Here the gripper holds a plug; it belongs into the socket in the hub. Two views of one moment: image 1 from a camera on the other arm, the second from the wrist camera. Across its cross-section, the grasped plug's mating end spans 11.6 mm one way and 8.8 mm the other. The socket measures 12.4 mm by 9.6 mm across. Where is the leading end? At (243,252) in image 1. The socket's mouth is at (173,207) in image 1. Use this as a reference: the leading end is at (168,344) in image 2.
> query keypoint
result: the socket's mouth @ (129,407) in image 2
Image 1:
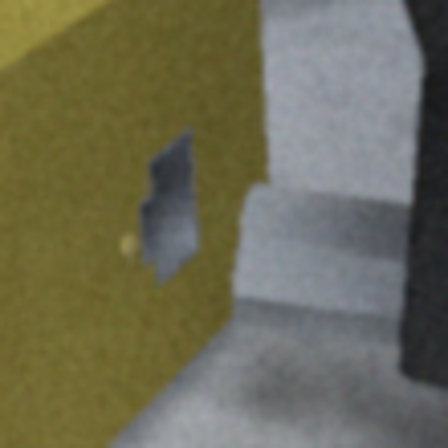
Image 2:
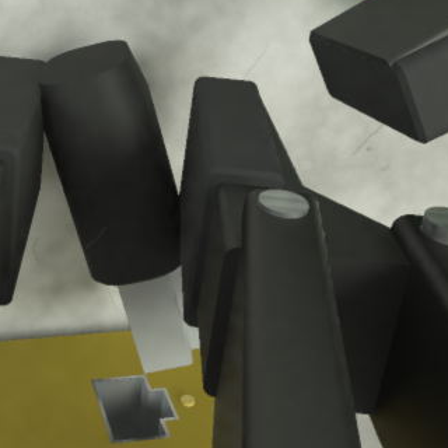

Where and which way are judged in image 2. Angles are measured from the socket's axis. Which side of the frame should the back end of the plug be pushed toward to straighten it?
Right
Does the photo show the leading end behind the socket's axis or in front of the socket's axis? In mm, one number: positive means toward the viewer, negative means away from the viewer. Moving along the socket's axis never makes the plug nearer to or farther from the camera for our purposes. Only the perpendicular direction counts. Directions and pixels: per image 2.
-1.9
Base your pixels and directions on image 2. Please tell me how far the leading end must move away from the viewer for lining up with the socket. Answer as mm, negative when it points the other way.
-1.9
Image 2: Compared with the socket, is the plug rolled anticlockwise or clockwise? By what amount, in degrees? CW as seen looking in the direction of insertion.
16 deg clockwise
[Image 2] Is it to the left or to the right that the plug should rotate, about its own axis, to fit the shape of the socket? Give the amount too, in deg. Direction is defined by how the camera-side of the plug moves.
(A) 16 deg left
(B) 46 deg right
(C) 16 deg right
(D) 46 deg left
C
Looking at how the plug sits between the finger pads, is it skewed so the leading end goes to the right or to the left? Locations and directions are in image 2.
right
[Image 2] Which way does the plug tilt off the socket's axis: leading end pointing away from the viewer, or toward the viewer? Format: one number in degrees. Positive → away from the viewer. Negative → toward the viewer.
0
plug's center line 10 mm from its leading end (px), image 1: (352,267)
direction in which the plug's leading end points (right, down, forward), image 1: [-0.98, -0.11, 0.17]
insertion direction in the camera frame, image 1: [-0.87, -0.12, 0.48]
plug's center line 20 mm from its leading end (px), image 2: (131,219)
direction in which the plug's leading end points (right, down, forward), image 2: [0.28, 0.91, 0.32]
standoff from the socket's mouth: 10.1 mm
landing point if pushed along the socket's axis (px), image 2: (162,402)
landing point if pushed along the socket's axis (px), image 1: (147,232)
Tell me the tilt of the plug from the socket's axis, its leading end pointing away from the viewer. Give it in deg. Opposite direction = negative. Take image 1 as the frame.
-19
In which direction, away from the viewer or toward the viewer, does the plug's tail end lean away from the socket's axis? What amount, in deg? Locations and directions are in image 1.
19 deg away
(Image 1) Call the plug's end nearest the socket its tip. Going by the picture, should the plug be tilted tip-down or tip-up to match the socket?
tip-up
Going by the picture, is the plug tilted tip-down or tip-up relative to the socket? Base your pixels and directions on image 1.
tip-down
